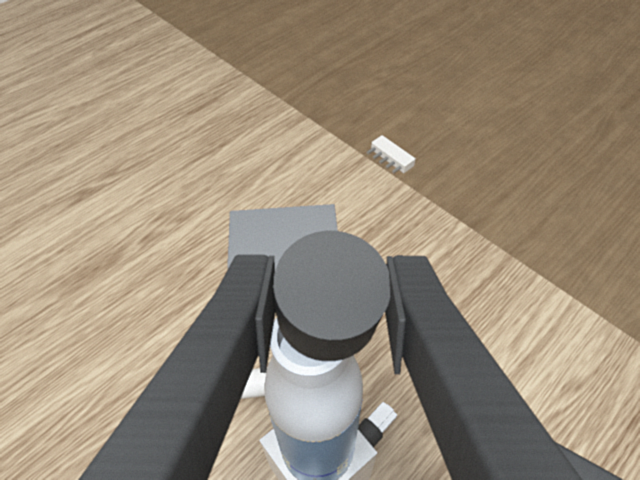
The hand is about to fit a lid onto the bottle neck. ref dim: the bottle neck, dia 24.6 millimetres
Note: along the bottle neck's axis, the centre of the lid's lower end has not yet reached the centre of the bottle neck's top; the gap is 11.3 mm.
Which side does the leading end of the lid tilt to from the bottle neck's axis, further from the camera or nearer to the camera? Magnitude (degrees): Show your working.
If it were straight, the lid would be seen about 28° from end-on
It's seen about 20° from end-on
Its back end leans 28 - 20 = 8° nearer to the camera, so its leading end points further from the camera
Answer: further, 8°
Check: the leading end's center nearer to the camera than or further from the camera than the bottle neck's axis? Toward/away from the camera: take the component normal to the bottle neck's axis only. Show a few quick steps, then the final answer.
Leading end at (327, 310), bottle neck at (310, 335)
Gap along the axis ≈ 11.3 mm
Pushed straight on, it lands at (327, 328)
Its miss has a component of 5.9 px further from the camera
Scale that way ≈ 3.02 px/mm
Offset = 5.9 / 3.02 = 2.0 mm
Answer: further
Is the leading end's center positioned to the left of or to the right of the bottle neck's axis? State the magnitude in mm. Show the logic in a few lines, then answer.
Leading end at (327, 310), bottle neck at (310, 335)
Gap along the axis ≈ 11.3 mm
Pushed straight on, it lands at (327, 328)
Its miss has a component of 17.7 px to the right
Scale that way ≈ 3.3 px/mm
Offset = 17.7 / 3.3 = 5.4 mm
Answer: right, 5.4 mm
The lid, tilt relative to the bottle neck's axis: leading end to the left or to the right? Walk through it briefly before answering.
Leading end at (327, 310)
20 mm back along its center line: (332, 284)
If it were straight, that would be at (327, 273)
The difference has a component of 4.5 px to the right
At about 3.96 px/mm, that's 4.5 / 3.96 = 1.1 mm
Its back end leans asin(1.1 / 20) = 3° that way, so its leading end points to the left
Answer: left
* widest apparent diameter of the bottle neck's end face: 78 px
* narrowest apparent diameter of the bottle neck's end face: 71 px
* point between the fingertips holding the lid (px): (330, 280)
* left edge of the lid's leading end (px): (276, 311)
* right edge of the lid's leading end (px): (378, 310)
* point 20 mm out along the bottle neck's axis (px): (307, 302)
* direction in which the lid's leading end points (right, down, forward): [-0.04, 0.46, 0.89]
